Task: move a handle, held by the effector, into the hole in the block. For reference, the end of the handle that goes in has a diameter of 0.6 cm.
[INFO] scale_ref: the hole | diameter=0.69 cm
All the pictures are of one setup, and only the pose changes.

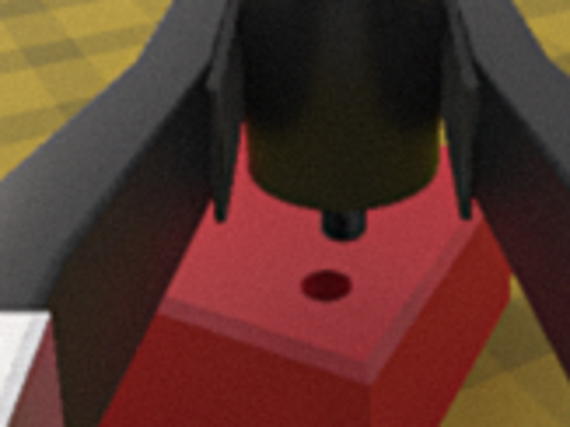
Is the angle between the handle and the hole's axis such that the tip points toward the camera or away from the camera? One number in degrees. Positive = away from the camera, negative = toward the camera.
0
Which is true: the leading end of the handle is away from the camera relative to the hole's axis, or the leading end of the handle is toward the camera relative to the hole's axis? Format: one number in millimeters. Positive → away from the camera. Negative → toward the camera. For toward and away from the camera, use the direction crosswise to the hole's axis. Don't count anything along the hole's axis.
-2.5
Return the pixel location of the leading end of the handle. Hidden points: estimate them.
(343, 230)

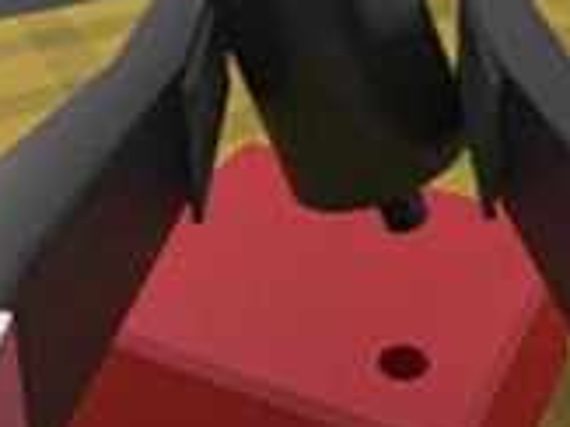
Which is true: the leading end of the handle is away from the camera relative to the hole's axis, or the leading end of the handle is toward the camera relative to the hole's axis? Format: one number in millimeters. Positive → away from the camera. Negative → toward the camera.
-0.1
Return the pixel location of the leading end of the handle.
(407, 220)
